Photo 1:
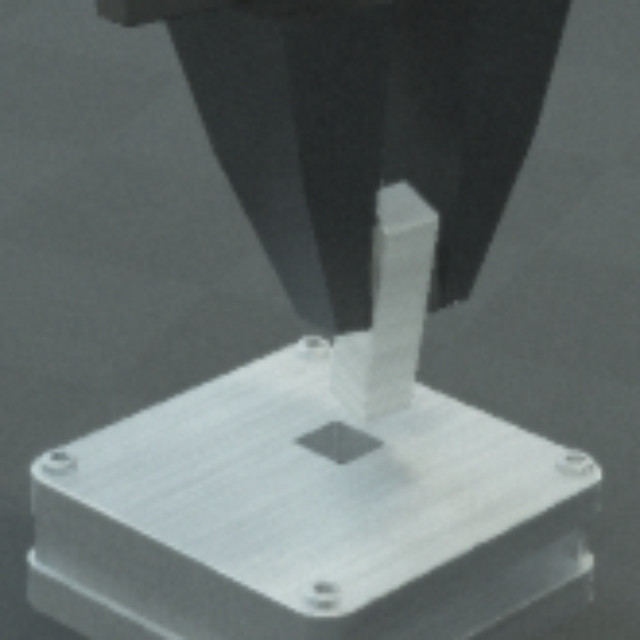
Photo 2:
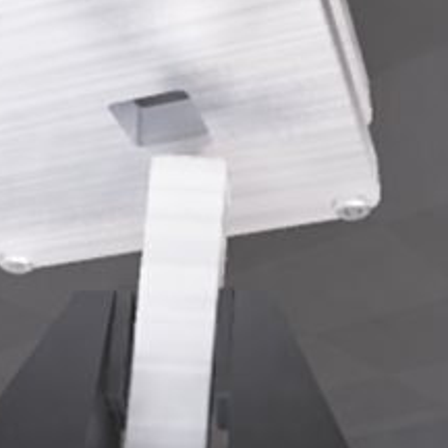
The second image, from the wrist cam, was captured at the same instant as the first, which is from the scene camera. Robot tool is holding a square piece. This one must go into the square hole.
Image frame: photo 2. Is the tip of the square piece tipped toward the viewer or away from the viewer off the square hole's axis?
Toward

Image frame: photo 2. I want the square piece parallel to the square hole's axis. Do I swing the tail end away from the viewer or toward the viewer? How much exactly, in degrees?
Toward, 14 degrees

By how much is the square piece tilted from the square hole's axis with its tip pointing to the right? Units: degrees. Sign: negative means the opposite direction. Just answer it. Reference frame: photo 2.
4

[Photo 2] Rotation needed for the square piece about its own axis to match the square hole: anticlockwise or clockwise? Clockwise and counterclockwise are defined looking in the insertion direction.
Anticlockwise

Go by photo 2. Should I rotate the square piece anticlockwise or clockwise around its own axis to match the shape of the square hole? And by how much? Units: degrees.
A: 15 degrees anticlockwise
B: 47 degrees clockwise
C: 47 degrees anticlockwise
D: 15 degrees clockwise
A
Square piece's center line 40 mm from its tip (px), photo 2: (170, 430)
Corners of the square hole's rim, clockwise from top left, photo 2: (104, 104), (184, 88), (211, 135), (137, 148)
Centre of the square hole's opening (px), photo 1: (339, 442)
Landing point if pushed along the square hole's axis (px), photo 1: (366, 439)
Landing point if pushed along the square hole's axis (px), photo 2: (192, 124)

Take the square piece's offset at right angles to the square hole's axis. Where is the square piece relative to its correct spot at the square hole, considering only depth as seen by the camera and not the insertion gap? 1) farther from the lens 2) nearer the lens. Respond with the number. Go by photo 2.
1
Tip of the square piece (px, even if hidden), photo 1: (369, 400)
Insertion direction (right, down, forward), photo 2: [-0.04, -0.90, 0.44]
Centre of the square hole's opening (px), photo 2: (159, 120)
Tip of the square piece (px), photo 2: (192, 166)
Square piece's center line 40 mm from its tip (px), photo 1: (393, 228)
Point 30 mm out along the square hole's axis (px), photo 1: (348, 291)
